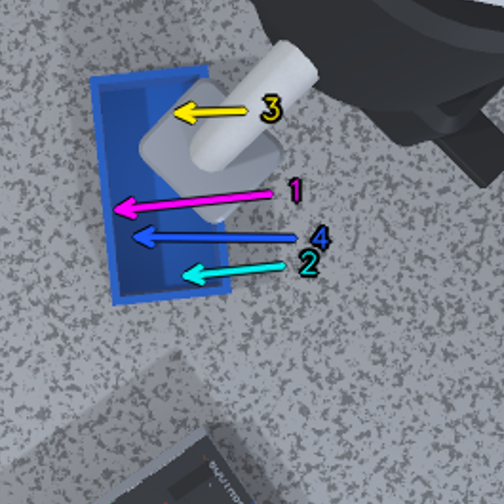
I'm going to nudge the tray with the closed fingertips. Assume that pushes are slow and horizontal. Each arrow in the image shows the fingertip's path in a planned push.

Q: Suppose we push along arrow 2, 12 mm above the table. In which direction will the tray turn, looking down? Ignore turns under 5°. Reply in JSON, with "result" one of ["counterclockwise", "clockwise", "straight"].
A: {"result": "clockwise"}
